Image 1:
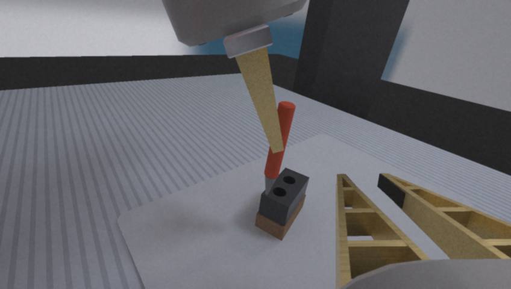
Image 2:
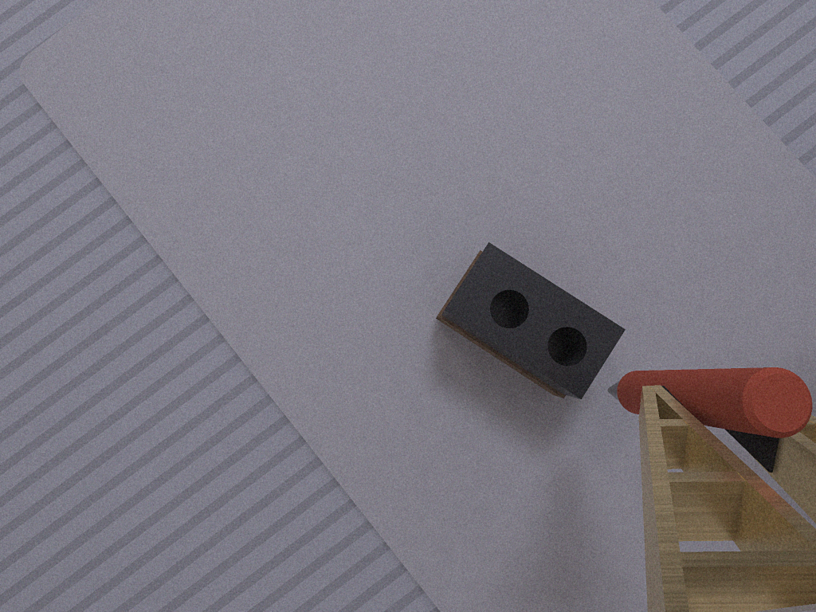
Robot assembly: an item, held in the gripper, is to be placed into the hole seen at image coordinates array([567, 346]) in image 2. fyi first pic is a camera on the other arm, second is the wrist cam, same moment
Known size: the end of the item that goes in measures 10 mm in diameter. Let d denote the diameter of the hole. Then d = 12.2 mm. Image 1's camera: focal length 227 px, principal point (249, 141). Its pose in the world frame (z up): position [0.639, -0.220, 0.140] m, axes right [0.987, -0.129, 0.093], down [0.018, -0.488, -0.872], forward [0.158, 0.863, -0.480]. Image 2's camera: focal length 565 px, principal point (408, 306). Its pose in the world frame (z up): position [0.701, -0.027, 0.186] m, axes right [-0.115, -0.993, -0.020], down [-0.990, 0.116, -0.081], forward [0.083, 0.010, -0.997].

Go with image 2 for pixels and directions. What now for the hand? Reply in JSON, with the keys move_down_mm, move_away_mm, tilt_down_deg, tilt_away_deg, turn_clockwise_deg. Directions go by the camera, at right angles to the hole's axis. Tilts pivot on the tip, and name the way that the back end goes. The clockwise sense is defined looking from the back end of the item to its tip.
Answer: {"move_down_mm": -12.0, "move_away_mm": -12.2, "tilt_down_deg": 2, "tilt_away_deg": -1, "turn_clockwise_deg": 0}
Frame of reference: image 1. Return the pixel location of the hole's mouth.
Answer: (279, 191)
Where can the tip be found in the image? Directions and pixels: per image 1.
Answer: (266, 193)
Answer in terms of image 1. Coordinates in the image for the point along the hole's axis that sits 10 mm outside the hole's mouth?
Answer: (281, 182)
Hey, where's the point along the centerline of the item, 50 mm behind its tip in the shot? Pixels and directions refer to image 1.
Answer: (278, 141)
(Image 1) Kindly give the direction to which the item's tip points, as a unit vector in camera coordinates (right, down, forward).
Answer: [-0.13, 0.86, 0.49]
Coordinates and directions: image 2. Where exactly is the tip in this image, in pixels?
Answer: (611, 390)
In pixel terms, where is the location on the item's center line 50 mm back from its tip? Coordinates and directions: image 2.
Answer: (694, 396)
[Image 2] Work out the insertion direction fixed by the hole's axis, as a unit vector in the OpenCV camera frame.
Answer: [0.02, 0.08, 1.00]
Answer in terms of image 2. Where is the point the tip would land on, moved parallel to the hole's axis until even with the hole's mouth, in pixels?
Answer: (604, 388)
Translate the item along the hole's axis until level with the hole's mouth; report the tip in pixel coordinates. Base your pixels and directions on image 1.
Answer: (265, 199)
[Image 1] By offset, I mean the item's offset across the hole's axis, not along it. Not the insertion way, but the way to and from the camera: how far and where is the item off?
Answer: 13.7 mm too close to the camera
